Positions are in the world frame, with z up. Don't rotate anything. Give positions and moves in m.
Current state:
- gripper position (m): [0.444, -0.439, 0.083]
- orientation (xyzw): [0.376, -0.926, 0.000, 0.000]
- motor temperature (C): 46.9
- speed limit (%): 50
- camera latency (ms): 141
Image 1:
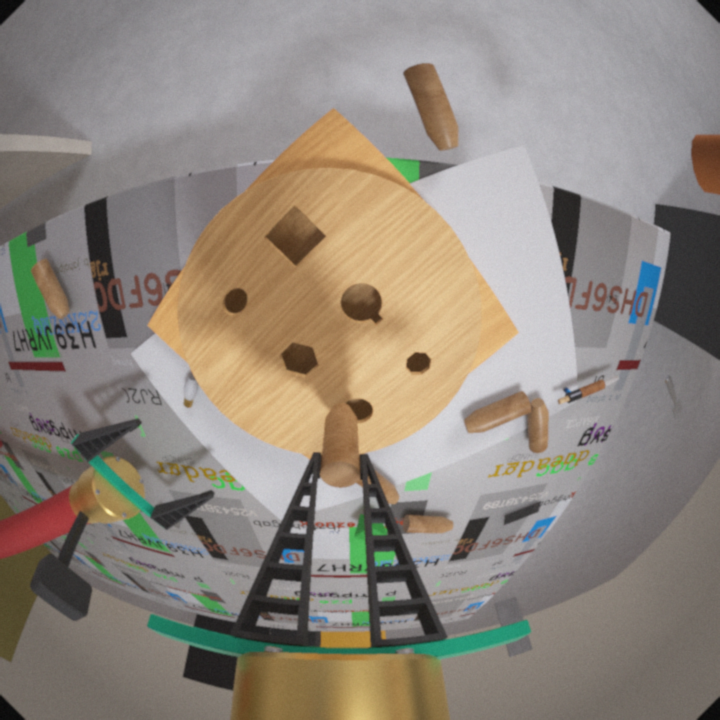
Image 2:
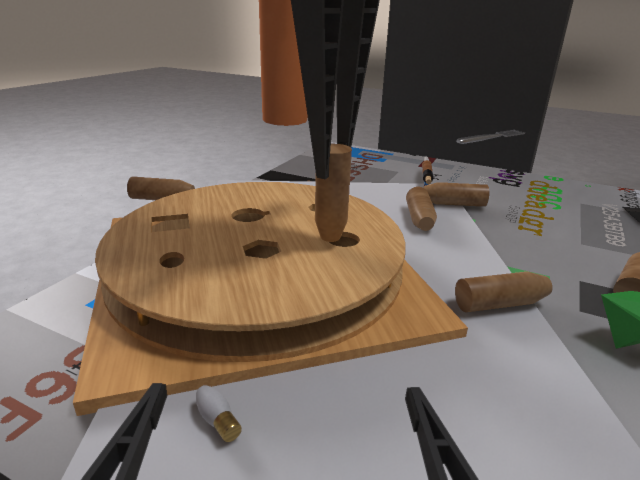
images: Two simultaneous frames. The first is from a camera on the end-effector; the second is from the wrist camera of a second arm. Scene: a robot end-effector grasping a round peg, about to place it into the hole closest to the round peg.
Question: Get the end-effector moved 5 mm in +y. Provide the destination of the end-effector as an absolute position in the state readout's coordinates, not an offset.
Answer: [0.444, -0.434, 0.083]

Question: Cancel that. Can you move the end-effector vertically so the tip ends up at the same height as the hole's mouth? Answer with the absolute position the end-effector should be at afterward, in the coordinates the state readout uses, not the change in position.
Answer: [0.444, -0.439, 0.078]
